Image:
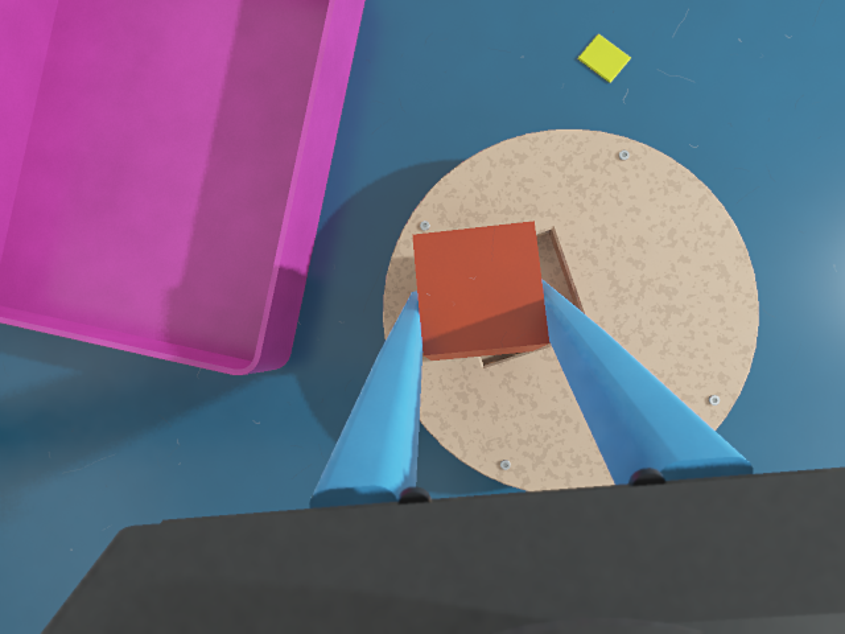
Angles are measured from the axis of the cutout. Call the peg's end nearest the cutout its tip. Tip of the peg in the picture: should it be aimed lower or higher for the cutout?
higher

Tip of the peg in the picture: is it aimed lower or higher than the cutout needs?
lower

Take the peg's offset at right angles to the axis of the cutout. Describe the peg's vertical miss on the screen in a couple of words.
Too far down

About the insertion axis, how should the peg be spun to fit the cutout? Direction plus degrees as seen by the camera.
CCW 13°

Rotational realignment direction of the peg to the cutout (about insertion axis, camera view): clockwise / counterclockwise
counterclockwise

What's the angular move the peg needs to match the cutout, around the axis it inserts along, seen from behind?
13 degrees counterclockwise

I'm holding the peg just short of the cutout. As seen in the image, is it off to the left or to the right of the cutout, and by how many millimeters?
To the left, 17.2 mm
